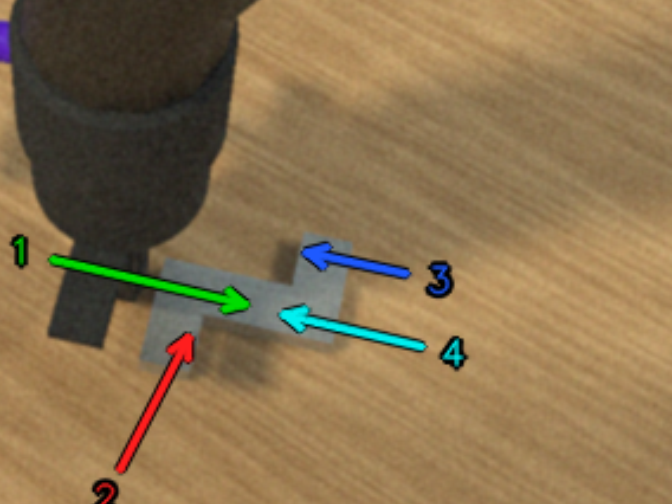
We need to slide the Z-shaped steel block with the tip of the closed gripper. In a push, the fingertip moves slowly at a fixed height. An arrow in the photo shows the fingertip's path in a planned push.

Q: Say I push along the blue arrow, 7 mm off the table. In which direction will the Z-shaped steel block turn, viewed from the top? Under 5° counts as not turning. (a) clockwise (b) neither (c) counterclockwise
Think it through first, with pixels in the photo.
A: The push goes from [406, 273] to [306, 252].
In the photo, it goes mostly left.
The center of mass is at [246, 305].
The push's line passes above the center of mass.
Pushing left, above the center of mass, turns it counterclockwise.
Answer: c
